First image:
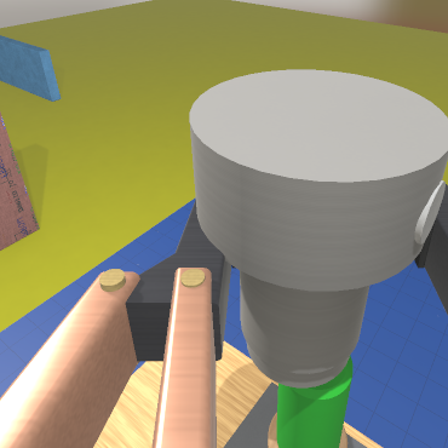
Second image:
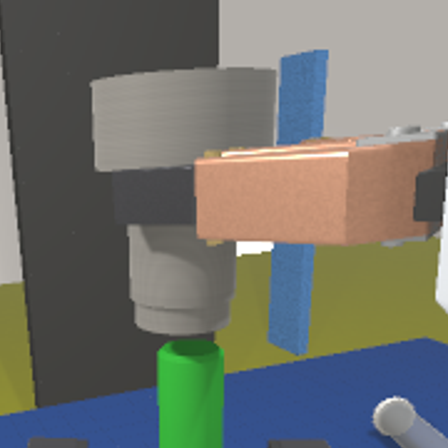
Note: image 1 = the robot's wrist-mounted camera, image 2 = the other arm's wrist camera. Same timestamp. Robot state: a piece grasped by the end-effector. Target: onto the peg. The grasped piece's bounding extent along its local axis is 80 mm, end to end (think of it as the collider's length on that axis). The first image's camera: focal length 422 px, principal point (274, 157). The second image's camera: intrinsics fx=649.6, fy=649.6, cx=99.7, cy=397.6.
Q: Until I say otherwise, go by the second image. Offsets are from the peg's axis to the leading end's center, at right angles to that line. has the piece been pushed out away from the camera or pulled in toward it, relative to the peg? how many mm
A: pulled in toward the camera, 6.0 mm

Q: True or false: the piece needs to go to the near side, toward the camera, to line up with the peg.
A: False

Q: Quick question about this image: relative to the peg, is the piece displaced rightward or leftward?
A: It's displaced leftward.

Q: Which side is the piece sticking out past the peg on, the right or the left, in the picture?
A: left
